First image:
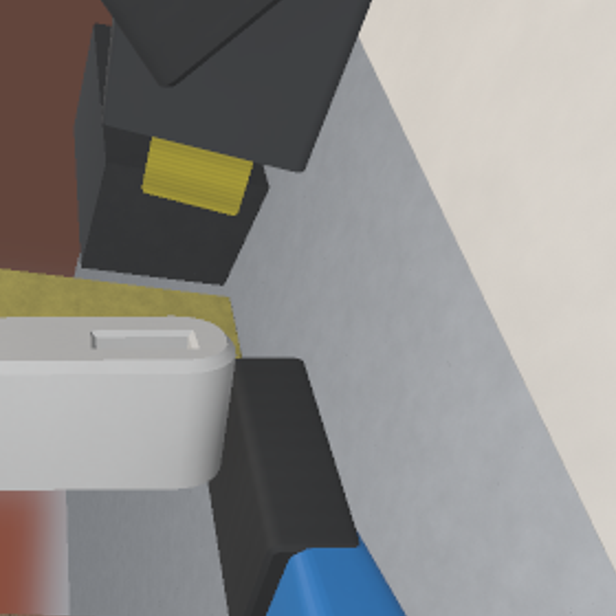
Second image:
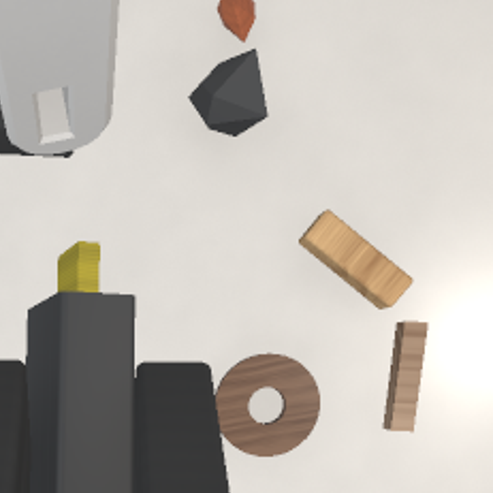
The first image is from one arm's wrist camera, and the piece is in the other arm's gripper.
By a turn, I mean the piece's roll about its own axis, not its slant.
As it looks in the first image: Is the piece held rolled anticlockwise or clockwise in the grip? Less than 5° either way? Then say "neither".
Clockwise
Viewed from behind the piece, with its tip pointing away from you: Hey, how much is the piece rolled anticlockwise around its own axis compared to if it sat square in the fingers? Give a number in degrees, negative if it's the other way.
-17
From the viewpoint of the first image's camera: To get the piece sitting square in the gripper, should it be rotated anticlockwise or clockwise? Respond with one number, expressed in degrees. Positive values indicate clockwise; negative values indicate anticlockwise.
-17
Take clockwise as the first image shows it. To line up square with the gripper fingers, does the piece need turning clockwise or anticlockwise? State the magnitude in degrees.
Anticlockwise, 17°
